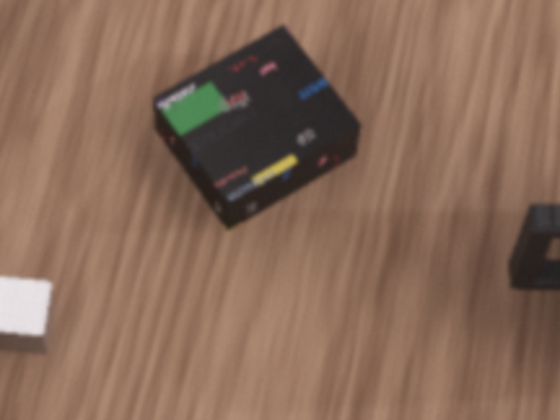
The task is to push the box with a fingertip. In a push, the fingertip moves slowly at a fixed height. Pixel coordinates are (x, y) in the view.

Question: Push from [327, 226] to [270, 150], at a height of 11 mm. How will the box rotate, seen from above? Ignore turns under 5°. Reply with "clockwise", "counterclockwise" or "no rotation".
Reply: no rotation
